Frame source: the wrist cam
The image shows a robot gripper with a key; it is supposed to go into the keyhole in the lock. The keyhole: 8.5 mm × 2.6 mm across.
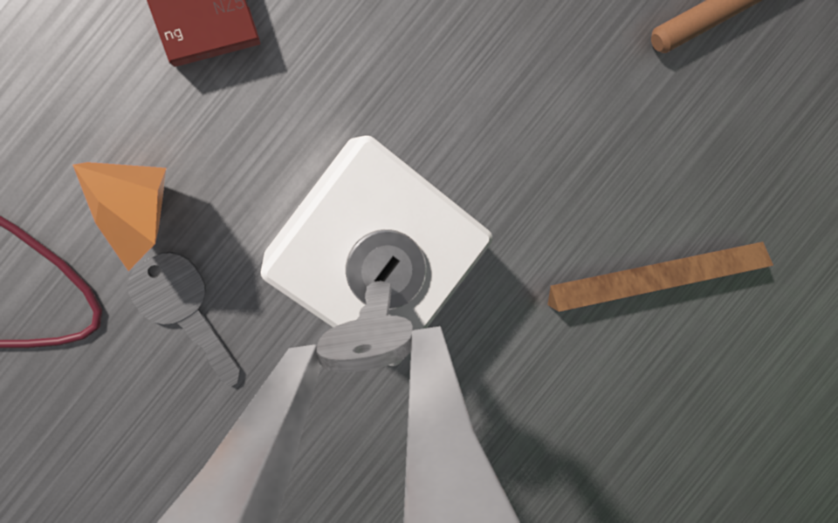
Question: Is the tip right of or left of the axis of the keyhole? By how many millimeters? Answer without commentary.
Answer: 3 mm left
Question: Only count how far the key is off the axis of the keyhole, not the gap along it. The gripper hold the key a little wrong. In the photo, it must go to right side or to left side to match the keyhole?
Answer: Right side
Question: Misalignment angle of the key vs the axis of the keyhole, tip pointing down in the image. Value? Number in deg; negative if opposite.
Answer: -7
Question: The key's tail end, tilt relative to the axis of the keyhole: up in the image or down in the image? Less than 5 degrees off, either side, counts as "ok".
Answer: Down
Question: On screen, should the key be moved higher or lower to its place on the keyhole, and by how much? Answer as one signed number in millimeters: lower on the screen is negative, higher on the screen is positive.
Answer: +4 mm
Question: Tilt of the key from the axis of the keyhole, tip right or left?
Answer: Right
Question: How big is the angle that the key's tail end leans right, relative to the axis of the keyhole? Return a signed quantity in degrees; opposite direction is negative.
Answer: -12
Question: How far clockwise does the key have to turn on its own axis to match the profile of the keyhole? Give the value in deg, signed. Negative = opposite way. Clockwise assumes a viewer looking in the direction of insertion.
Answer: -42
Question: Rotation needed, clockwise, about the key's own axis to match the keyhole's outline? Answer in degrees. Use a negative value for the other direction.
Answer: -42
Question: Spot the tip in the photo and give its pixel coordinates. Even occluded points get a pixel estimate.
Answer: [377, 284]
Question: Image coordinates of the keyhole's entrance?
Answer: [387, 270]
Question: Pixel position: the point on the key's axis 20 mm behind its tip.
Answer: [371, 313]
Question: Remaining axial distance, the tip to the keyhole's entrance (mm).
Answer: Unclear from nearly end-on: probably 0 to 13 mm. A look from the side would settle it.
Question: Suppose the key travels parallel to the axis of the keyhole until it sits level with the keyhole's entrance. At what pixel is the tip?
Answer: [376, 284]
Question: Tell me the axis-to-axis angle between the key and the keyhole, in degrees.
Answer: 14
